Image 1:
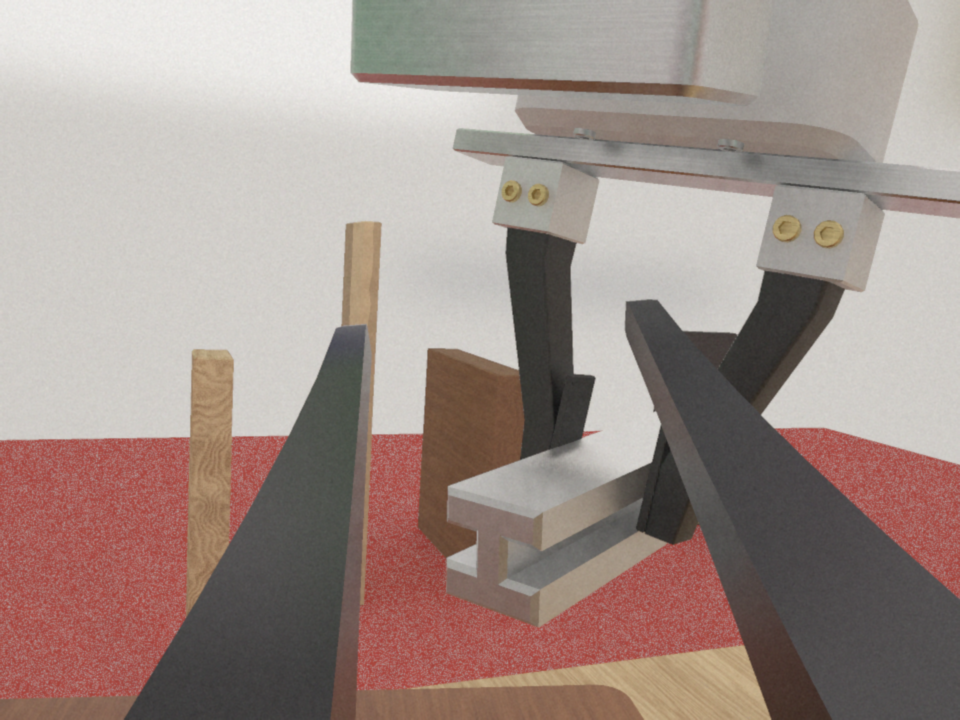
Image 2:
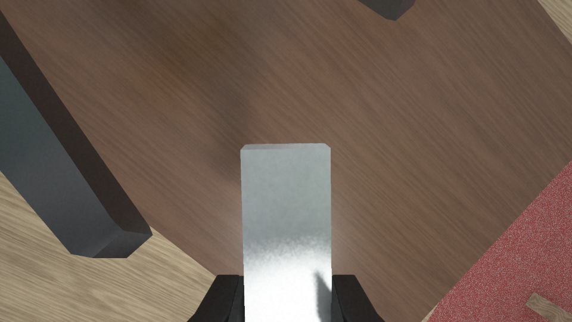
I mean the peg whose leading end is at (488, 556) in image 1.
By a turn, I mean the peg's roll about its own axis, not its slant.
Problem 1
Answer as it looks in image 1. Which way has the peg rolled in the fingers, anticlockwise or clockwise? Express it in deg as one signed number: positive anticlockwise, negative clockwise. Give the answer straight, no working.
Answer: 6
